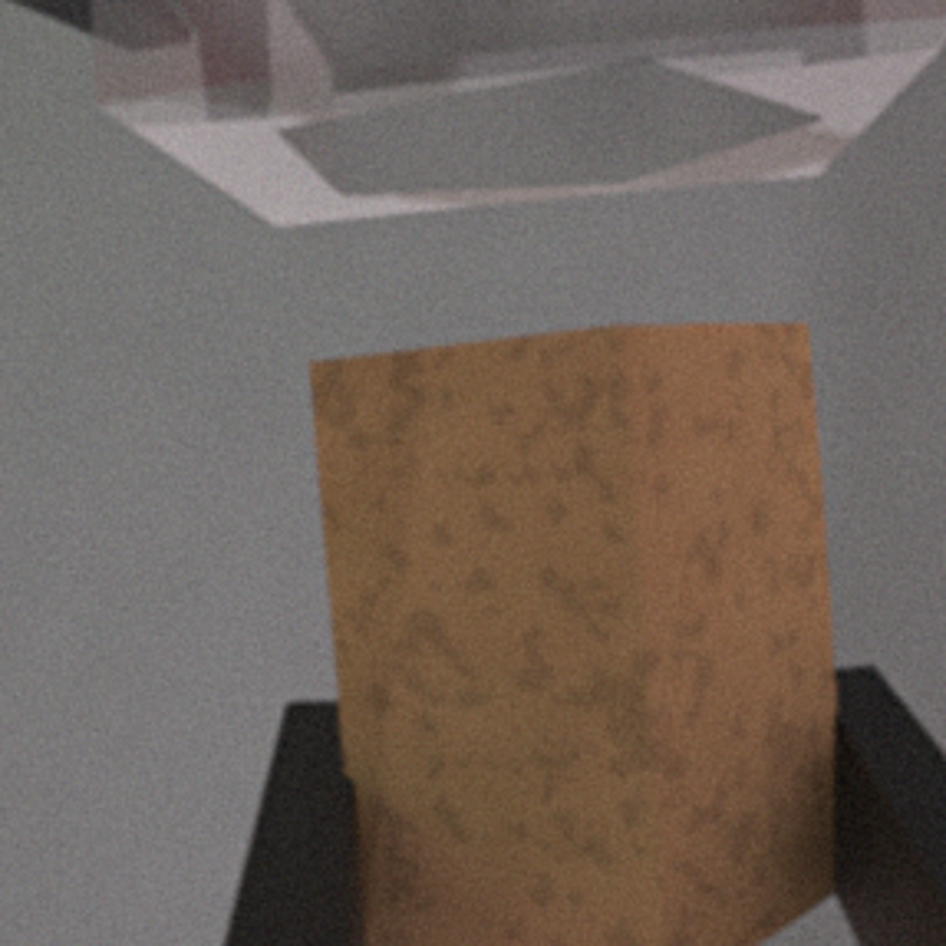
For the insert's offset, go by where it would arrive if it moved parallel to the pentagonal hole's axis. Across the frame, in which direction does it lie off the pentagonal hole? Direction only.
left

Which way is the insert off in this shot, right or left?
It's off to the left.

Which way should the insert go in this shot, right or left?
It should go right.
